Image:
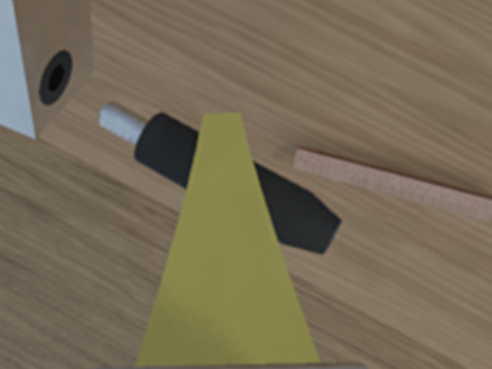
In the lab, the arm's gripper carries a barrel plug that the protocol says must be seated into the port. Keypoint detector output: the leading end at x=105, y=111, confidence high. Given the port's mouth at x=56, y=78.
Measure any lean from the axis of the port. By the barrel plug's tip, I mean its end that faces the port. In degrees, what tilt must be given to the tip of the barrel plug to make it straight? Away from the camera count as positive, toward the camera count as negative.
-5°

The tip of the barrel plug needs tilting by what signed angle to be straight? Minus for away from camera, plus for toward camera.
+5°

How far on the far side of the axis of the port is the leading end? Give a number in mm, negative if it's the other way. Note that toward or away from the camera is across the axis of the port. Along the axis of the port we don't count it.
5

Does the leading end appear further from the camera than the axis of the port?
yes

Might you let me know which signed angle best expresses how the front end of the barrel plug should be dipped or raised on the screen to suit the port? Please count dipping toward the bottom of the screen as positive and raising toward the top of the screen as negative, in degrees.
+6°

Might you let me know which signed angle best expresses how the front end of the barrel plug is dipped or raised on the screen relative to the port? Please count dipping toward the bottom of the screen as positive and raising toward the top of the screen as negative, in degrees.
-6°
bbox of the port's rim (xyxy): [47, 64, 64, 91]
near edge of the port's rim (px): x=49, y=75
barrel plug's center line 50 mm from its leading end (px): x=331, y=237
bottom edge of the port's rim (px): x=50, y=91
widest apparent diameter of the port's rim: 30 px
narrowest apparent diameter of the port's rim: 13 px
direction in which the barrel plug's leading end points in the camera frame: [-0.84, -0.47, 0.26]
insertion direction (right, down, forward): [-0.91, -0.38, 0.18]
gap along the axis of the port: 10 mm
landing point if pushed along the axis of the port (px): x=61, y=93
